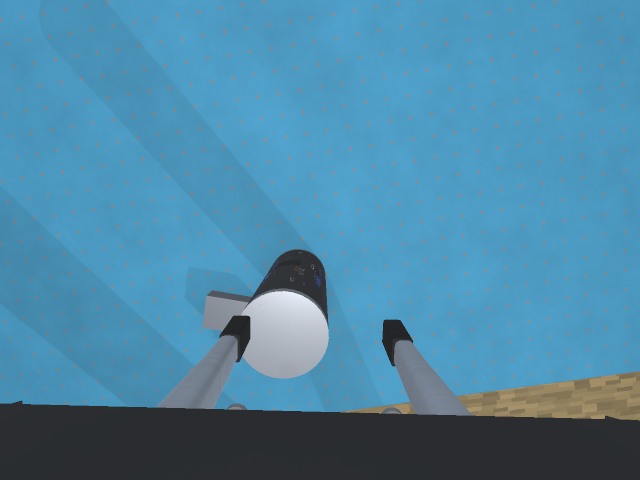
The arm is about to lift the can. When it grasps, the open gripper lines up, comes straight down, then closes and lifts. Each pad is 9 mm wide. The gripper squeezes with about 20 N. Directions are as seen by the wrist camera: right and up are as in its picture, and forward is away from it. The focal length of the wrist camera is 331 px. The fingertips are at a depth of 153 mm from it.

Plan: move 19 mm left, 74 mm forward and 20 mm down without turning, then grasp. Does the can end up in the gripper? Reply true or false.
true
